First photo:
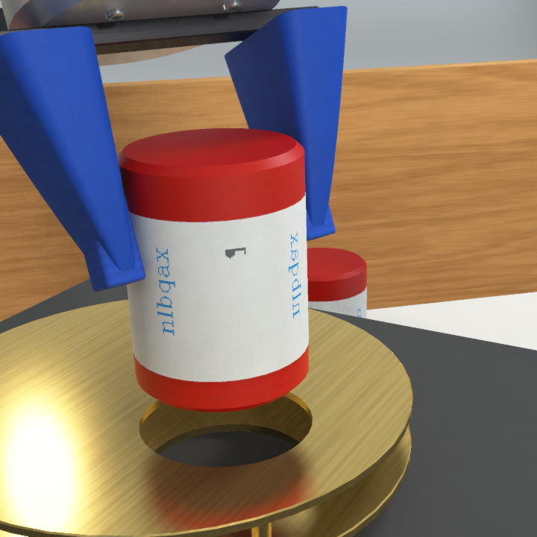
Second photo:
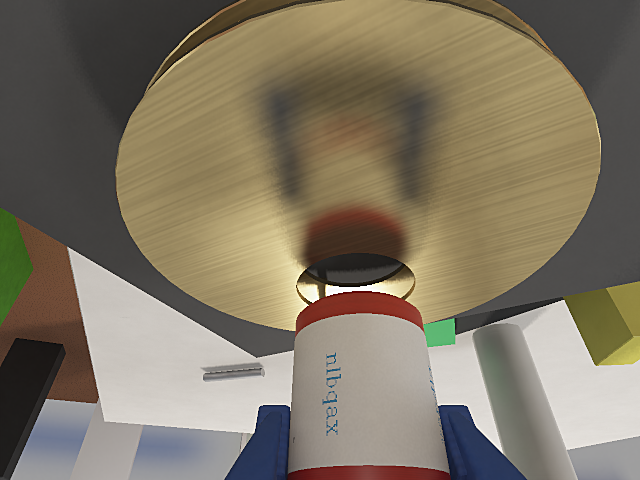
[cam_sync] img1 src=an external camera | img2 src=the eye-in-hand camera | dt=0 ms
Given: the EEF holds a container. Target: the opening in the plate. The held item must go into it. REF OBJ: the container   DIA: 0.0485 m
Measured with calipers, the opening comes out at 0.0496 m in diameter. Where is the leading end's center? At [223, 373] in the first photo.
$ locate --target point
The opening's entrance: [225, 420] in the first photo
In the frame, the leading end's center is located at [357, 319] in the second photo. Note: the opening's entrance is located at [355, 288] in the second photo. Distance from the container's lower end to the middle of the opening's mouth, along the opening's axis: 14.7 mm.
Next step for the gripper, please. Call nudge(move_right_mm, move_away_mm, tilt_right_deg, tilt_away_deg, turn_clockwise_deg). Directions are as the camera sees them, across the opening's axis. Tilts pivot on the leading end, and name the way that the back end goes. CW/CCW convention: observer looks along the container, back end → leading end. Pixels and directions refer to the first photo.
nudge(0.2, -0.4, 0, 0, 0)
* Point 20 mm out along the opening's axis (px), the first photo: [222, 356]
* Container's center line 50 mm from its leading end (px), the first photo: [213, 201]
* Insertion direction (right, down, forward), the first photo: [0.03, 0.94, 0.34]
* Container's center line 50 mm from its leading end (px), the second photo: [366, 469]
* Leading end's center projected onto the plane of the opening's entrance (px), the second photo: [355, 287]
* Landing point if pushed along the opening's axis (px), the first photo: [225, 419]
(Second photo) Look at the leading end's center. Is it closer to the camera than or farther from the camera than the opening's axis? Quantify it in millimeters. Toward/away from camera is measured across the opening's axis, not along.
Closer, 0.4 mm
